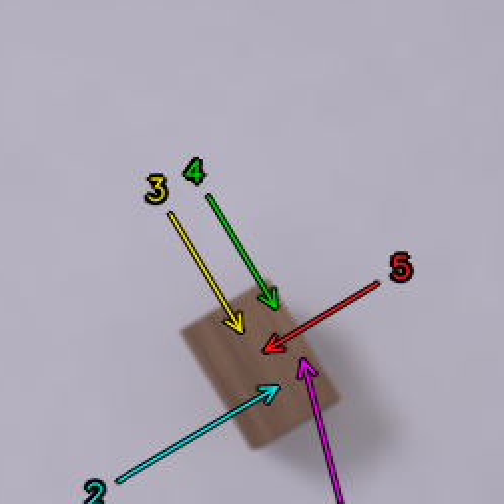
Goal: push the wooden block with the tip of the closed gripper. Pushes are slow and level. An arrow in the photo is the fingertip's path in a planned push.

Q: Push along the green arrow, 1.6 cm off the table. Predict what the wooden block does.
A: It slides, and turns clockwise by about 30° (seen from above).
